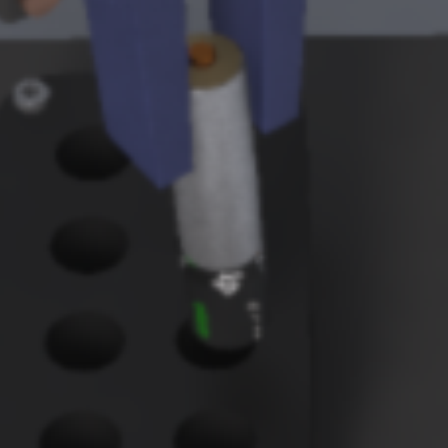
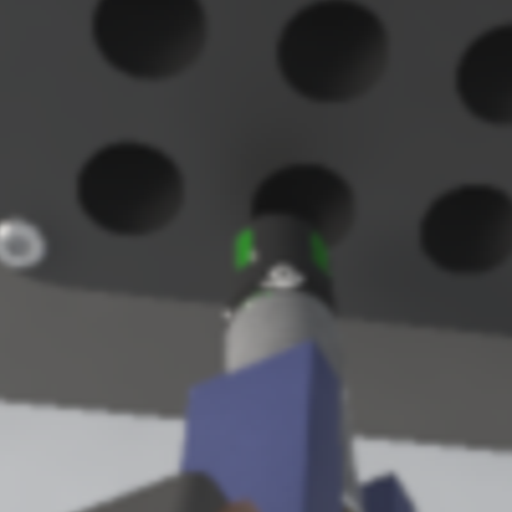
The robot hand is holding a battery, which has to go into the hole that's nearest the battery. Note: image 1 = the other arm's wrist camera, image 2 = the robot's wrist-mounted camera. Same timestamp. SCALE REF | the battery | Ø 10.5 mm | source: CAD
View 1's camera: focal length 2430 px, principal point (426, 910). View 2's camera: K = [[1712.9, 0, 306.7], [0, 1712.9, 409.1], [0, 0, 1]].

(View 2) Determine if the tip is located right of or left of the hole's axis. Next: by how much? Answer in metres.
left, 0.0031 m
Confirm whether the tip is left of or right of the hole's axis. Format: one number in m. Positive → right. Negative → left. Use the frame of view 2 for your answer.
-0.0031
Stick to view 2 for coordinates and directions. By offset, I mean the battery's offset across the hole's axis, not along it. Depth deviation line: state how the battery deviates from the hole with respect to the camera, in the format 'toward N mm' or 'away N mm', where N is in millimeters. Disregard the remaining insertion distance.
away 1.6 mm
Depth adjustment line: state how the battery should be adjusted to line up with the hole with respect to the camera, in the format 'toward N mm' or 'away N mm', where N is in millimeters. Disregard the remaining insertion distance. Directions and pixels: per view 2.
toward 1.6 mm
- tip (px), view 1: (230, 321)
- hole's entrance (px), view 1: (216, 339)
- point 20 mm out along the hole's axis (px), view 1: (206, 232)
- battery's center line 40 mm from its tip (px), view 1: (204, 86)
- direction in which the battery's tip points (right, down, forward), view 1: [0.01, 0.49, 0.87]
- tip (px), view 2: (276, 258)
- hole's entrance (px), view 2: (303, 210)
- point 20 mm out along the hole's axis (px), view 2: (314, 317)
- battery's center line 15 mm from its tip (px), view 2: (283, 339)
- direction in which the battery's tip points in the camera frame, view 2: [-0.06, -0.58, 0.81]
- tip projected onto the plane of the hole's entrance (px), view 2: (274, 226)
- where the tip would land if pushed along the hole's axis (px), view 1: (232, 354)
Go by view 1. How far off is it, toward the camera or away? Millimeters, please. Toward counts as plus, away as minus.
+2.8 mm
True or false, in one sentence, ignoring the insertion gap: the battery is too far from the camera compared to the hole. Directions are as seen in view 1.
False, it is not too far from the camera.
